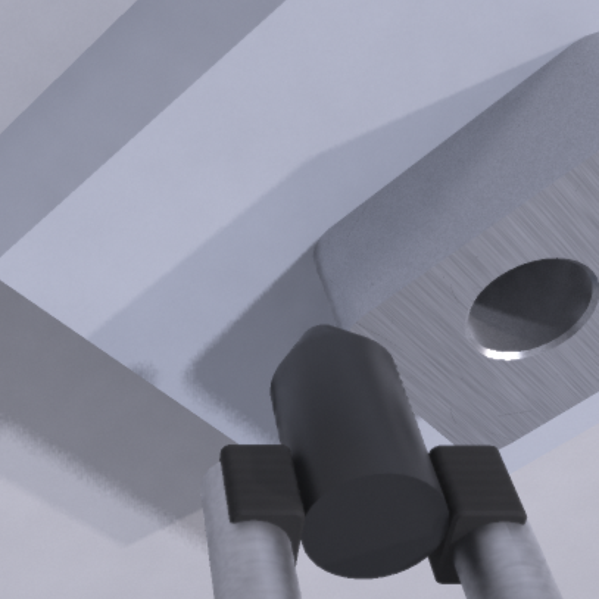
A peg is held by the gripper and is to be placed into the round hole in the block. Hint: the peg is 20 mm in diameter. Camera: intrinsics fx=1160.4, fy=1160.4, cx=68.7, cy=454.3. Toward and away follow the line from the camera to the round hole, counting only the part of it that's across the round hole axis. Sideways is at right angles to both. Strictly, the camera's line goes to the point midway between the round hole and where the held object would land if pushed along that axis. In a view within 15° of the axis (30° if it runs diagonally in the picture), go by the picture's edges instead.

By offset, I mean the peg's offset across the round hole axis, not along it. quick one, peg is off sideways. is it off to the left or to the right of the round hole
to the left

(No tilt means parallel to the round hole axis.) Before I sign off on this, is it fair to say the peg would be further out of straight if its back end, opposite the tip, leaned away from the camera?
No

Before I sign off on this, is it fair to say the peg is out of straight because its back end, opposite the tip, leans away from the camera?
No
